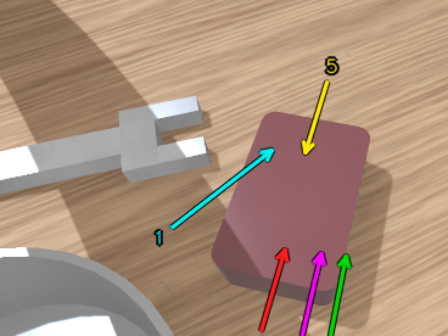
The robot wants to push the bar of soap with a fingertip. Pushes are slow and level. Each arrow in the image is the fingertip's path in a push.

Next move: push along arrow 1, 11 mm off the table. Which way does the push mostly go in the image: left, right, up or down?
right

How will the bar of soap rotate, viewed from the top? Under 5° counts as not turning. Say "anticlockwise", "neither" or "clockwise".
clockwise
